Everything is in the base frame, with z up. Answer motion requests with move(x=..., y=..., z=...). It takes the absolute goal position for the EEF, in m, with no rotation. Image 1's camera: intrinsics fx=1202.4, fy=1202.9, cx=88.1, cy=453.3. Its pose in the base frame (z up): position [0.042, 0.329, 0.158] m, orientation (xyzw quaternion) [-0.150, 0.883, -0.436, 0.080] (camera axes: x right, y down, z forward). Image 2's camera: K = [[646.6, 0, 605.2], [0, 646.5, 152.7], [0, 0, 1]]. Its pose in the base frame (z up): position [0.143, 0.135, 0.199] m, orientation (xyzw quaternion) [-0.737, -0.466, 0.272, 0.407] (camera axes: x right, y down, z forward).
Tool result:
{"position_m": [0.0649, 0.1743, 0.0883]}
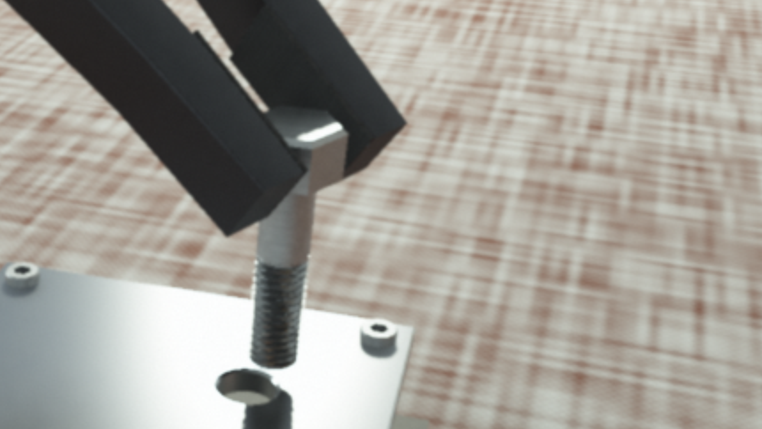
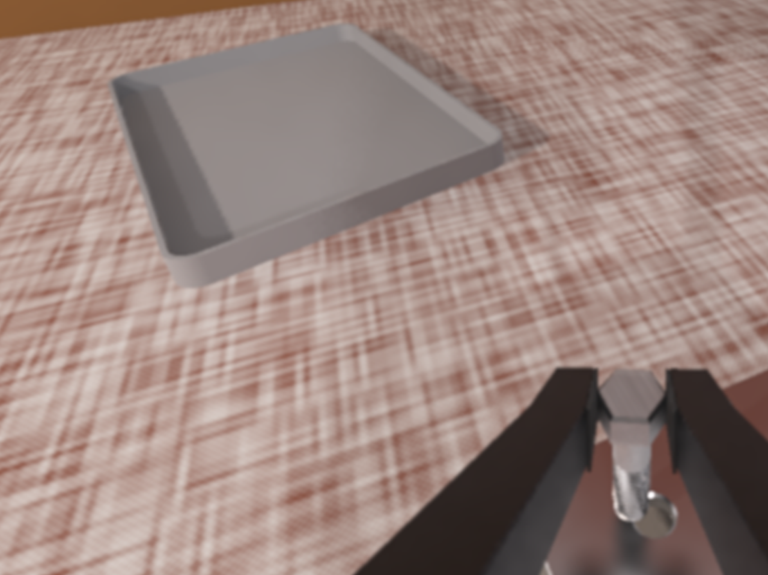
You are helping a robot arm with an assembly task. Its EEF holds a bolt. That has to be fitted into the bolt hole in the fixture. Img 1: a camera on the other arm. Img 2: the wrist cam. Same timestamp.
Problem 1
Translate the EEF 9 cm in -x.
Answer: move(x=-0.0251, y=0.1743, z=0.0883)
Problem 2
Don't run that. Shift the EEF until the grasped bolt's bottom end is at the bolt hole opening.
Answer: move(x=0.0677, y=0.1785, z=0.0852)
